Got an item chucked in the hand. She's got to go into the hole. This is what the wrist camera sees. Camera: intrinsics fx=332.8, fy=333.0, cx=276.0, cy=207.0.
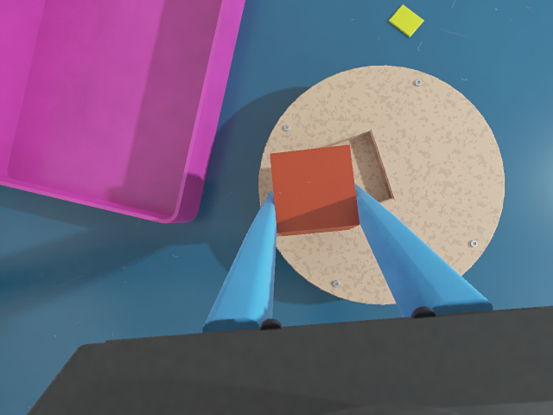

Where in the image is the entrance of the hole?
(346, 175)

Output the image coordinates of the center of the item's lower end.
(311, 200)

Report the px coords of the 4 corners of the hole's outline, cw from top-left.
(302, 153), (370, 130), (392, 198), (323, 219)

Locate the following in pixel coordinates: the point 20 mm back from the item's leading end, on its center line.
(312, 195)

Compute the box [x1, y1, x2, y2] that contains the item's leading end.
[276, 165, 348, 236]

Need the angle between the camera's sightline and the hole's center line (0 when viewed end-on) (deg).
9

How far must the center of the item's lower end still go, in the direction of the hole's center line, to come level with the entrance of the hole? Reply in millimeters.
Unclear from nearly end-on: probably 0 to 13 mm. A side view would settle it.

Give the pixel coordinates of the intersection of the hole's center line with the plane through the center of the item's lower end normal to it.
(347, 174)

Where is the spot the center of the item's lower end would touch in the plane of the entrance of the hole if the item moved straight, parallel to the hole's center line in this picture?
(311, 200)

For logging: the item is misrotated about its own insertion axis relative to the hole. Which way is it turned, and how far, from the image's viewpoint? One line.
clockwise 12 degrees

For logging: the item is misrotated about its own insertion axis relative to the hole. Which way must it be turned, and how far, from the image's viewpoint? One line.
counterclockwise 12 degrees

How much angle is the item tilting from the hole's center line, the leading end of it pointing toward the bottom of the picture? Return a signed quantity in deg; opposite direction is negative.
6

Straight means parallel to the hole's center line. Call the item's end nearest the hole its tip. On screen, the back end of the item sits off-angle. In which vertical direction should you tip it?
Down

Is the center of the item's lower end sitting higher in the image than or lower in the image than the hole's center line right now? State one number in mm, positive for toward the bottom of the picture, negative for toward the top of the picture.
16
